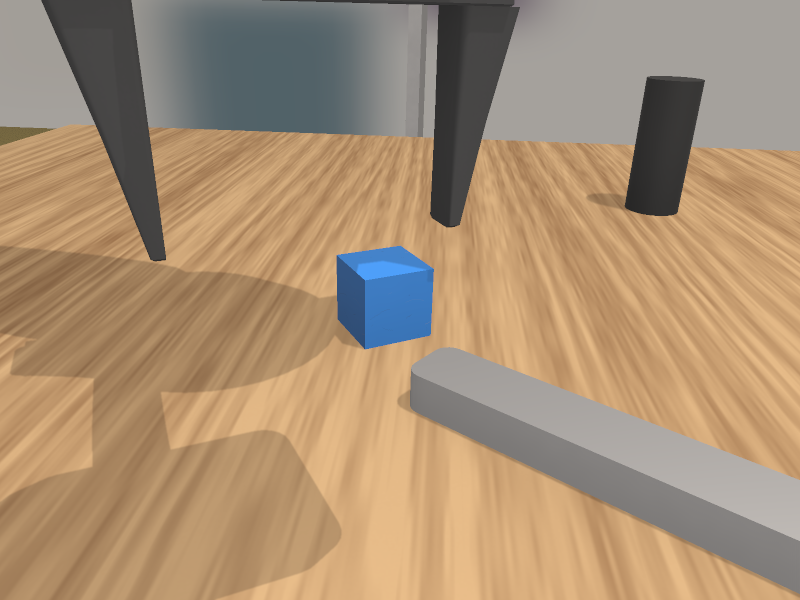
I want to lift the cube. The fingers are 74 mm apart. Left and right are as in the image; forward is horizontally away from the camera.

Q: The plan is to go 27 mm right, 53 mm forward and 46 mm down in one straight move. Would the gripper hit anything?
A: Yes
